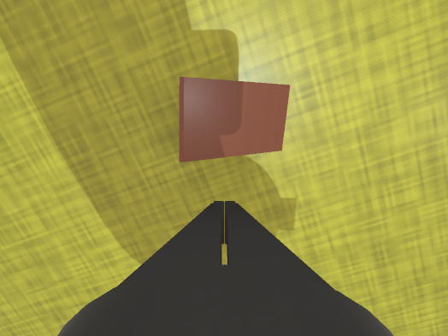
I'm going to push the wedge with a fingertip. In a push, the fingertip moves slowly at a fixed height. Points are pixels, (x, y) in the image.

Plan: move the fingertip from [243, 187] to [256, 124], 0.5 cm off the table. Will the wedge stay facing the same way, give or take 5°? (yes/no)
no
